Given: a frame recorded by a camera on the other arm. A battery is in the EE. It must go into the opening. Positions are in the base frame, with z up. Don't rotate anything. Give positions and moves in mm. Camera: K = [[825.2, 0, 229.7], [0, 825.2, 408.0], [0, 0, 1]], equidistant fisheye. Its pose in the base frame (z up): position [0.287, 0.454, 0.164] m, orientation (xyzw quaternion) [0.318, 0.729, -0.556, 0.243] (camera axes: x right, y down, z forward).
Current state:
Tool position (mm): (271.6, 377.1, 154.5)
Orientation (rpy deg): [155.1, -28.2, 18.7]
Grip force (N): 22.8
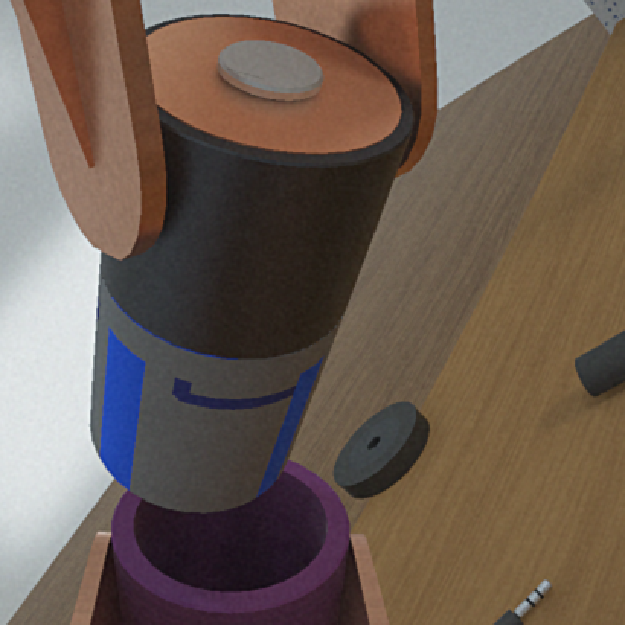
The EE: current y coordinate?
377.1
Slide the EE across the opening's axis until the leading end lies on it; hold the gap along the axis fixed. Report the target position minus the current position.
(-3.2, 1.4, -3.6)
